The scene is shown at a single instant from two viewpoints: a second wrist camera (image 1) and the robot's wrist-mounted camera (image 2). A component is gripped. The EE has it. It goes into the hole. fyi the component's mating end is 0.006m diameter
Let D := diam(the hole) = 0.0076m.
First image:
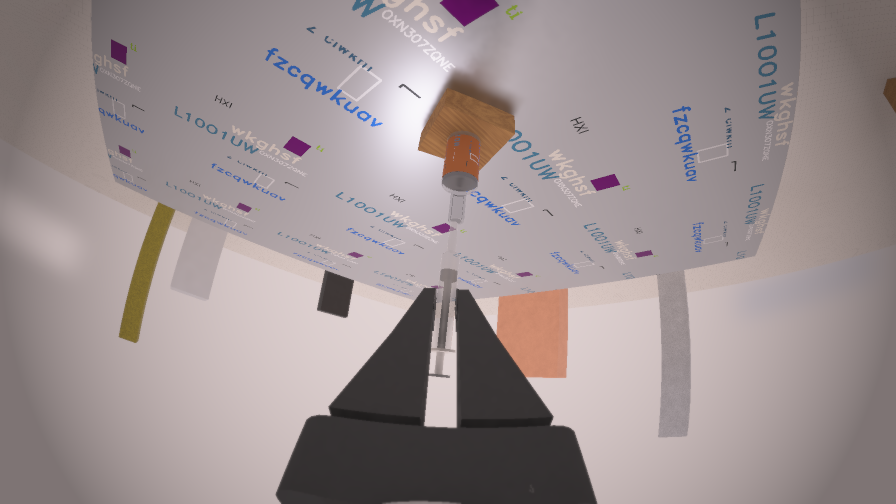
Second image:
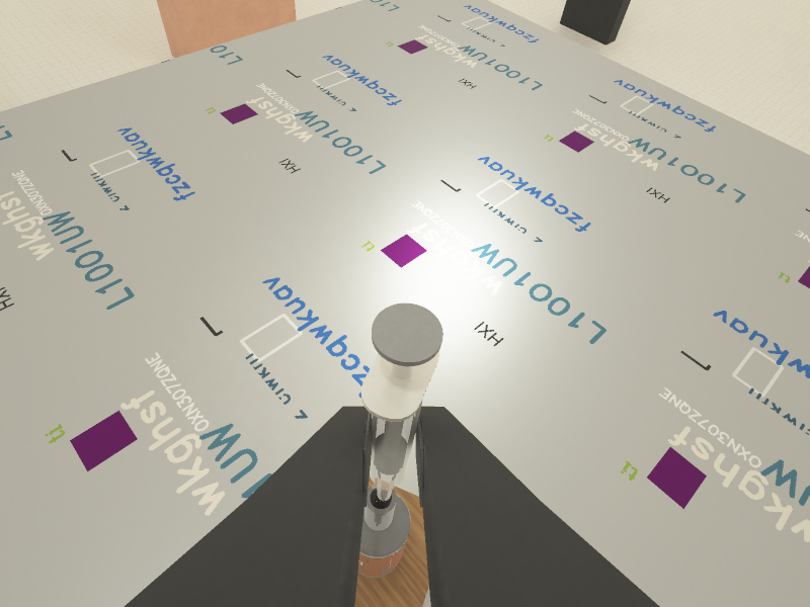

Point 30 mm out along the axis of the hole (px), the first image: (451, 263)
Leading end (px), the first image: (454, 223)
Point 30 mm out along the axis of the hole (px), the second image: (384, 466)
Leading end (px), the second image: (384, 493)
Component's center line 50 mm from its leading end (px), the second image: (392, 435)

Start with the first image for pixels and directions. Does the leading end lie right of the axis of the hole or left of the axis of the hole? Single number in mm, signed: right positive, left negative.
-1.0

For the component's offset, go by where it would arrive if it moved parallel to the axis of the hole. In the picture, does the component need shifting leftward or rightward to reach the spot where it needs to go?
It needs shifting rightward.
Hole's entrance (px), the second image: (380, 497)
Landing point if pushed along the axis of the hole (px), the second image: (383, 494)
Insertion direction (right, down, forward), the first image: [0.10, -0.92, 0.37]
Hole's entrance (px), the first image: (455, 221)

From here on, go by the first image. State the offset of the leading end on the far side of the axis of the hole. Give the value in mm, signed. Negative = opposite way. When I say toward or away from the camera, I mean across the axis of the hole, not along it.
1.0

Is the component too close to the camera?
No.
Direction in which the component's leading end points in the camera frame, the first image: [0.10, -0.92, 0.37]
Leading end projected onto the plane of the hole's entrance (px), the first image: (454, 221)

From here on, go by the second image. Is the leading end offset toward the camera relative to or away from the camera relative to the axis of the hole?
Away

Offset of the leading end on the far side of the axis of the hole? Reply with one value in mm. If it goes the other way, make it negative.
1.1
